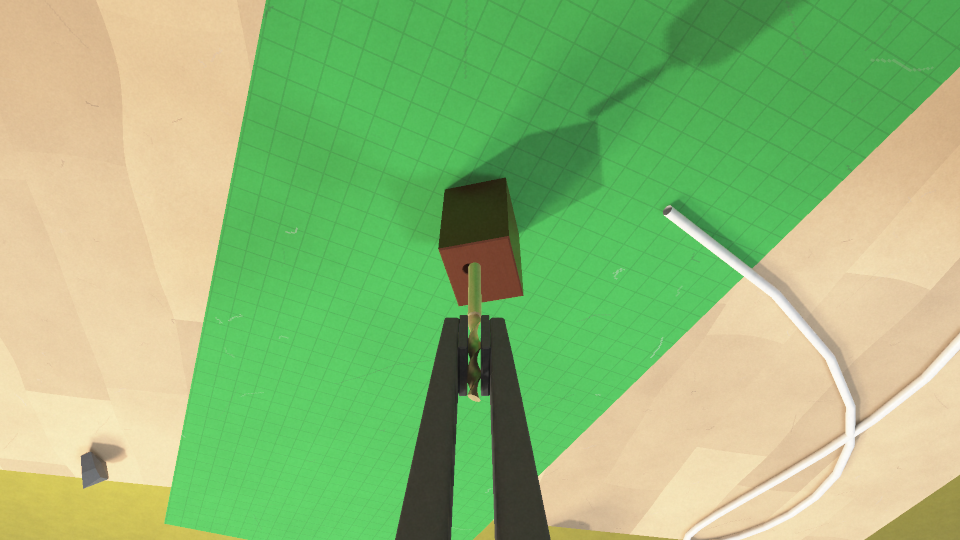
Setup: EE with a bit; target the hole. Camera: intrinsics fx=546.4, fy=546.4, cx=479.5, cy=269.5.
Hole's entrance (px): (469, 269)
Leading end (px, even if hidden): (474, 266)
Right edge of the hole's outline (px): (476, 269)
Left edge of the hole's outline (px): (463, 269)
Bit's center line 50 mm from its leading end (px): (474, 383)
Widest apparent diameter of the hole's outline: 14 px
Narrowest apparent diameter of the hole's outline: 11 px
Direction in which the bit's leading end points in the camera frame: [0.00, -0.64, 0.77]
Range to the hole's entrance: 20.1 cm
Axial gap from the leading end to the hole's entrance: 11 mm
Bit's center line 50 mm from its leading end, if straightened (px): (471, 384)
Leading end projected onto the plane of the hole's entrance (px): (475, 247)
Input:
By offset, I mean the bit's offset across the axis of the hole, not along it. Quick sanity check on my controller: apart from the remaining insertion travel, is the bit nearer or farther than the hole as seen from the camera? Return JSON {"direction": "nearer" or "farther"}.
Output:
{"direction": "nearer"}
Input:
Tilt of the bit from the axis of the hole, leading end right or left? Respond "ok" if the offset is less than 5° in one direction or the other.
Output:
ok
